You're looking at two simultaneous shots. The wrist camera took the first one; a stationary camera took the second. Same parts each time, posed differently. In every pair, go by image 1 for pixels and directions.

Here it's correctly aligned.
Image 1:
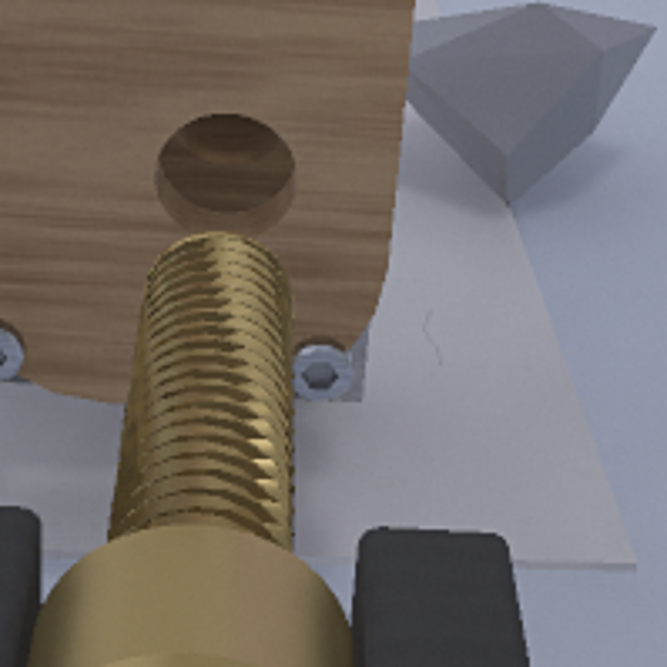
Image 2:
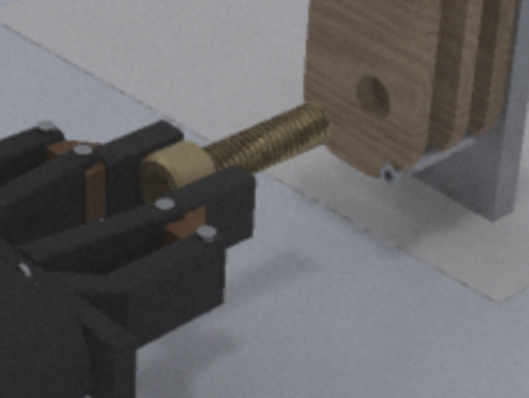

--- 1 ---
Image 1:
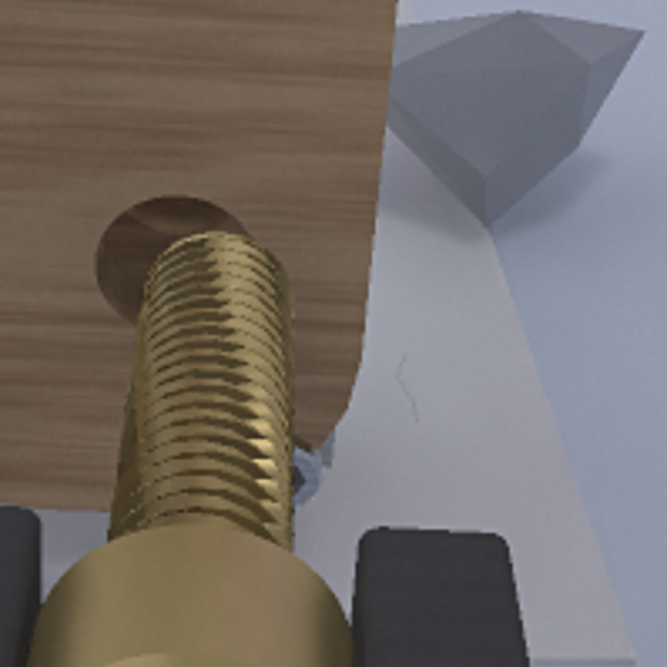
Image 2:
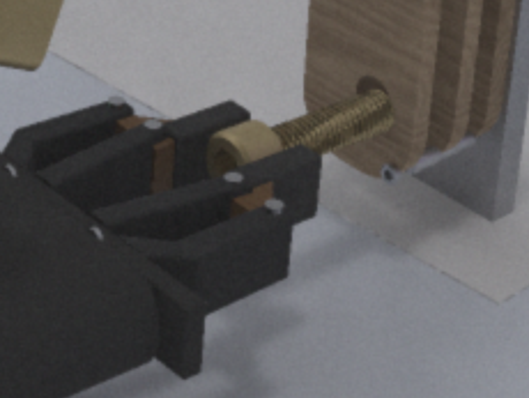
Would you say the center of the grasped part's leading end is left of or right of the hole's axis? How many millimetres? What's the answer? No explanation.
Right, 3.4 mm

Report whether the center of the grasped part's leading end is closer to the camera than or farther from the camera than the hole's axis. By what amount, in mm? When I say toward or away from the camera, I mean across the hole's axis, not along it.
Farther, 2.1 mm

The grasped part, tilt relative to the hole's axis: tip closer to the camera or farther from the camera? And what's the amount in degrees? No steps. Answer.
Farther, 2.1°

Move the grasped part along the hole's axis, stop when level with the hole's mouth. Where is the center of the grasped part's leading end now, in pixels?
[218, 291]

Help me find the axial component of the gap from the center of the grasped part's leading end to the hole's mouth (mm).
0.4 mm

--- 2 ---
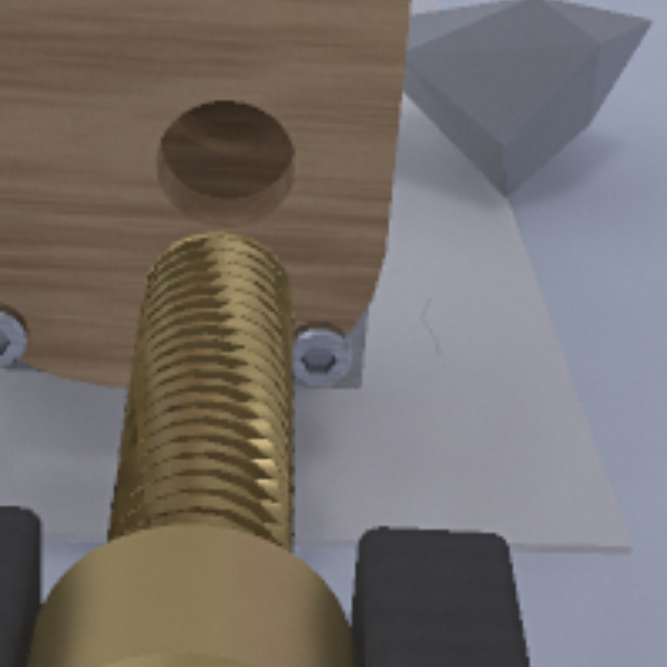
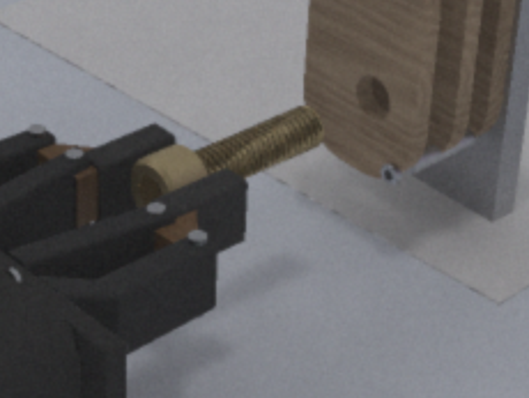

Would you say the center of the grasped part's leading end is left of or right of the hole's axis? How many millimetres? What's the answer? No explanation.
Right, 0.1 mm

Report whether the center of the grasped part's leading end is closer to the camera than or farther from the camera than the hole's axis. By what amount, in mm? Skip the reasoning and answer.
0.0 mm

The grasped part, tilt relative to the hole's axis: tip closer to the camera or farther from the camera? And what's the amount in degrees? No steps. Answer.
0.0°

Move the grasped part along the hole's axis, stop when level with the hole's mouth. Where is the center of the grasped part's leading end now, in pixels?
[226, 165]

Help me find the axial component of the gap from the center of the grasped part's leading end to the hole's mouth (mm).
23.5 mm

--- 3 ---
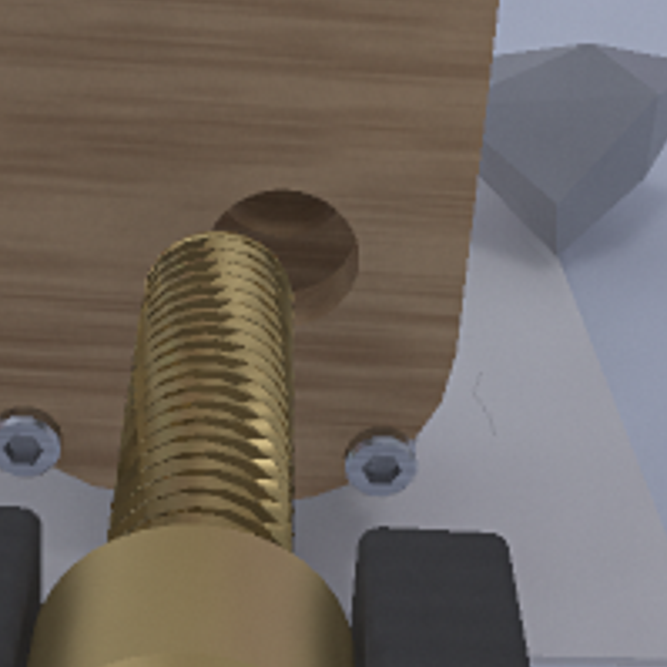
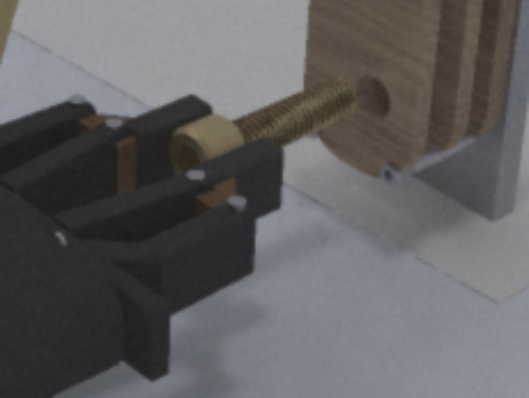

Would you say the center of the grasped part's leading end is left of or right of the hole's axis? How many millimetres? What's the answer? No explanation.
Left, 5.0 mm

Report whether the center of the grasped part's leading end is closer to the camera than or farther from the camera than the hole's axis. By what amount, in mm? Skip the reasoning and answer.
Closer, 0.3 mm

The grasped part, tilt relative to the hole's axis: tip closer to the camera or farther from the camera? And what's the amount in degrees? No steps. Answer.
0.0°

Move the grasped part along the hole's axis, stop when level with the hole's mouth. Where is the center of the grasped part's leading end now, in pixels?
[220, 254]

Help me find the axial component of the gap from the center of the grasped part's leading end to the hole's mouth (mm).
6.6 mm

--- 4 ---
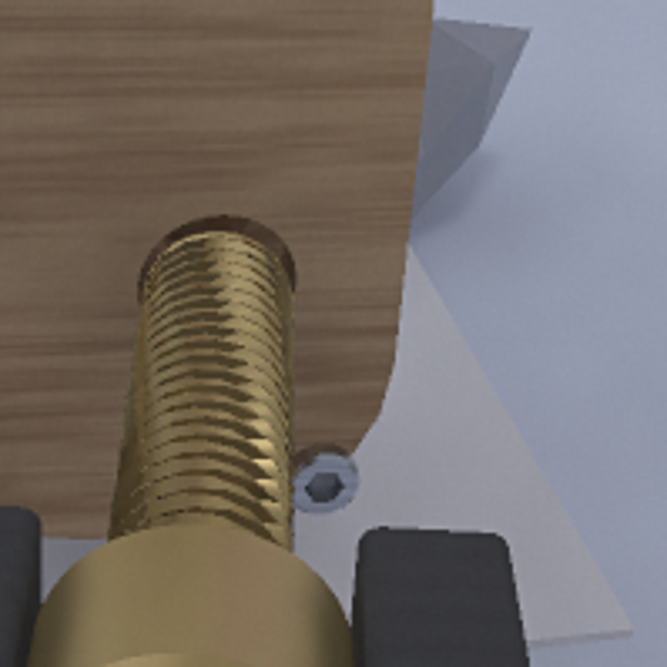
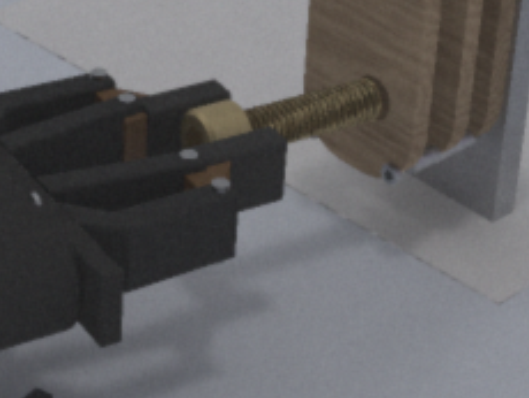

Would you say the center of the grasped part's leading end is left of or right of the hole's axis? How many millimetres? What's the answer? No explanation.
Left, 0.1 mm

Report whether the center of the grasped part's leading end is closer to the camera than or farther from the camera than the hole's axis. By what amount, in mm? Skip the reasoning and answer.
0.0 mm

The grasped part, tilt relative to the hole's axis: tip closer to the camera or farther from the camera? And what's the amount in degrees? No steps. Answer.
Farther, 3.9°

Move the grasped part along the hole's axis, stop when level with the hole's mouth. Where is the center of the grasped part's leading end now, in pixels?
[216, 286]

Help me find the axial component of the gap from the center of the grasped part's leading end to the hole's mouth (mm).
1.1 mm

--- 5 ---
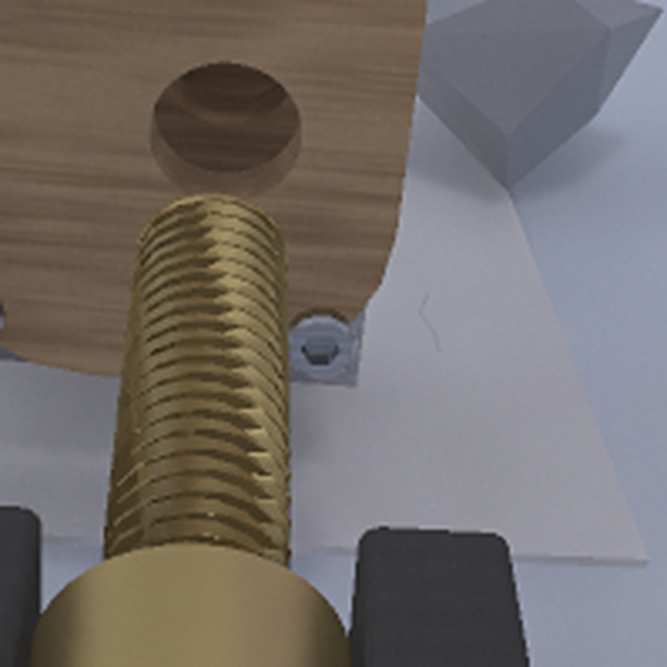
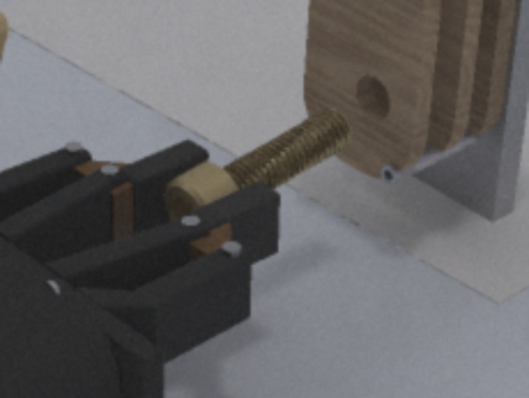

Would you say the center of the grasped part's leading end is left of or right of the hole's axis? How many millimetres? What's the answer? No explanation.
Left, 0.5 mm

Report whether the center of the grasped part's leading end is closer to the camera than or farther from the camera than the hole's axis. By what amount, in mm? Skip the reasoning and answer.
Farther, 4.7 mm

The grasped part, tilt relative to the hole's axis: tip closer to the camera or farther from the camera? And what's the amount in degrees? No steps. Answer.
Closer, 6.2°

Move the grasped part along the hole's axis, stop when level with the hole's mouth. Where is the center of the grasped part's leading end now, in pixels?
[216, 184]

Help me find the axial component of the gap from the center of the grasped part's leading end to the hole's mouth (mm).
12.3 mm
